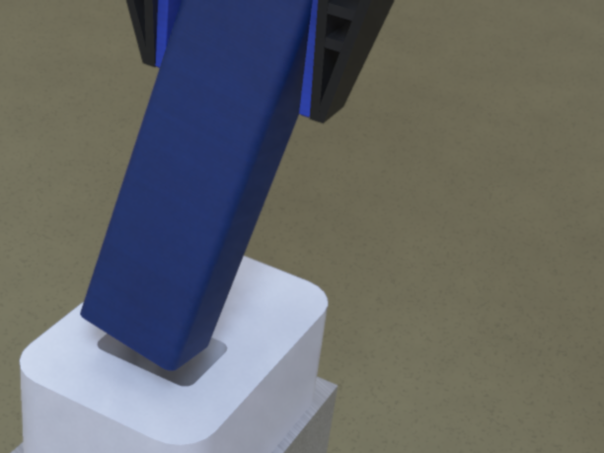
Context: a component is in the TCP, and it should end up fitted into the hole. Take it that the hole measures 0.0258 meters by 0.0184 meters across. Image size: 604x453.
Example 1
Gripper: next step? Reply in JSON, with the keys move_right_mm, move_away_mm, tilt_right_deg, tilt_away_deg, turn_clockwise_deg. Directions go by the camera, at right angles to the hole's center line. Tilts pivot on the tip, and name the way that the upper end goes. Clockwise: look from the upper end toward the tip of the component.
{"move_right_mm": 4.0, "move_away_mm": 7.2, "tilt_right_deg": -15, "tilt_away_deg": -5, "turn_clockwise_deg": 0}

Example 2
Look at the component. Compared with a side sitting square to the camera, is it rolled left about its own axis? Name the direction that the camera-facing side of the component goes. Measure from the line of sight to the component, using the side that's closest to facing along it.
Yes

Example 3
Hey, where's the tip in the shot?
x=145, y=328

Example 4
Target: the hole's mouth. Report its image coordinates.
x=162, y=346

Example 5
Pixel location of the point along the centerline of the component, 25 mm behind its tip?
x=179, y=232

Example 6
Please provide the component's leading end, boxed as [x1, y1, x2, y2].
[75, 288, 212, 373]

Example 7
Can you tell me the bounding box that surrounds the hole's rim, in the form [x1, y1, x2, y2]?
[92, 306, 231, 389]

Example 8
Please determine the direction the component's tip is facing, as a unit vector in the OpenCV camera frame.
[-0.34, 0.84, 0.43]

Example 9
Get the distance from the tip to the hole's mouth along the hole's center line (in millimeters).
10.5

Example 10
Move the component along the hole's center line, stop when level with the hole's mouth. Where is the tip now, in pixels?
x=143, y=366

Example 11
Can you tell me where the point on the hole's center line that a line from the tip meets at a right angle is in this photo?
x=164, y=309
